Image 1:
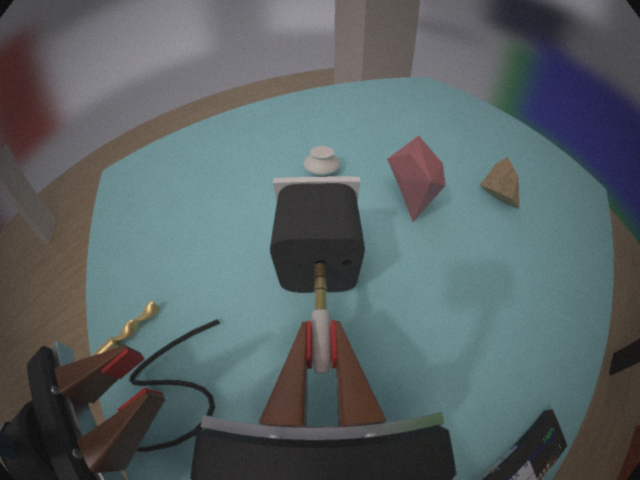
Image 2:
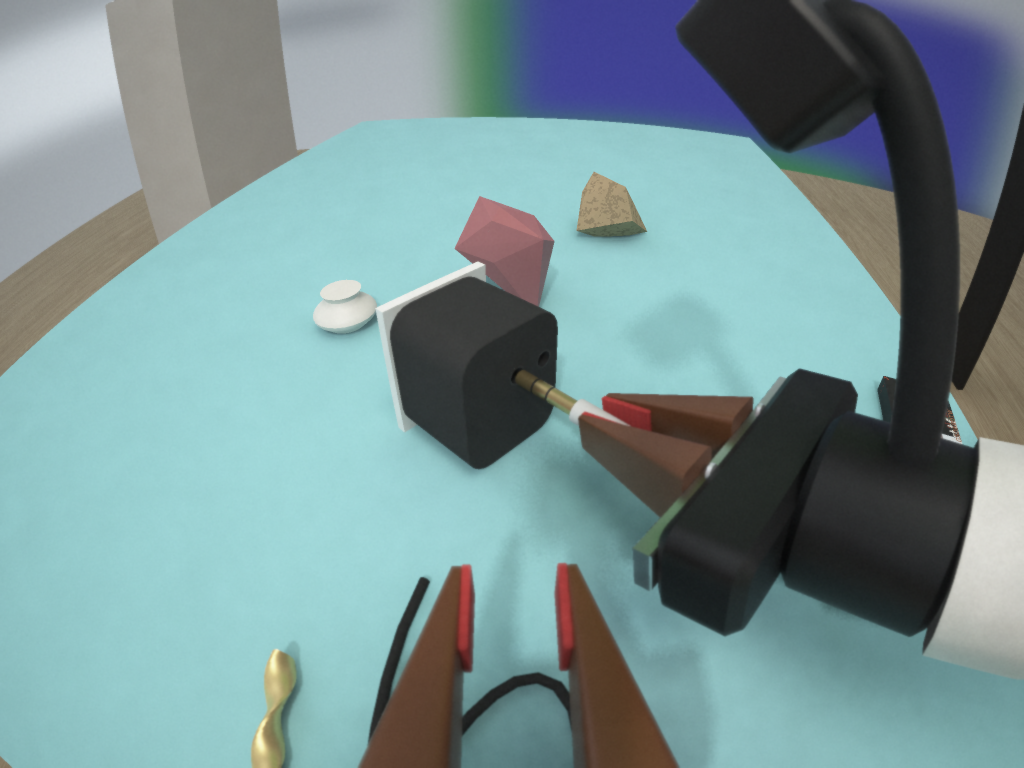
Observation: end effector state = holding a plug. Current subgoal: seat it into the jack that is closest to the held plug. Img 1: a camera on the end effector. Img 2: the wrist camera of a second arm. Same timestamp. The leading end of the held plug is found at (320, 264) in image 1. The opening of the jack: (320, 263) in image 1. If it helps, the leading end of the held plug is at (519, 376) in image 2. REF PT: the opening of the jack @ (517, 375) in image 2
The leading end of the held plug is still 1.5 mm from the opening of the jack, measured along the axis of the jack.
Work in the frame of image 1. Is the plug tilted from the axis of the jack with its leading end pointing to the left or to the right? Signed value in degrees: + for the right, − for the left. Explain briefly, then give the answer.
Leading end at (320, 264)
50 mm back along its center line: (321, 350)
If it were straight, that would be at (321, 350)
The difference has a component of 0.0 px to the left
At about 2.05 px/mm, that's 0.0 / 2.05 = 0.0 mm
Its rear end leans asin(0.0 / 50) = 0° that way
Answer: 0
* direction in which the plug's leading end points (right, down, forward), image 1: [-0.01, -0.78, 0.62]
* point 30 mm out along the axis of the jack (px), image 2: (574, 409)
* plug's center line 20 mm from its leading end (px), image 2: (557, 398)
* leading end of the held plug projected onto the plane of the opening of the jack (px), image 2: (516, 374)
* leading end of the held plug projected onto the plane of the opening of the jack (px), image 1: (320, 262)
